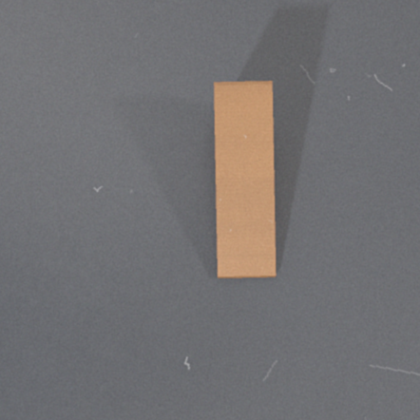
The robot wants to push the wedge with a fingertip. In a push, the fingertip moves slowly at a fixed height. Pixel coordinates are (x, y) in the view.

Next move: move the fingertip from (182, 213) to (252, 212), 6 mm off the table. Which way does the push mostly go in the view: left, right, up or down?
right

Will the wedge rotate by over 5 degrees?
Yes
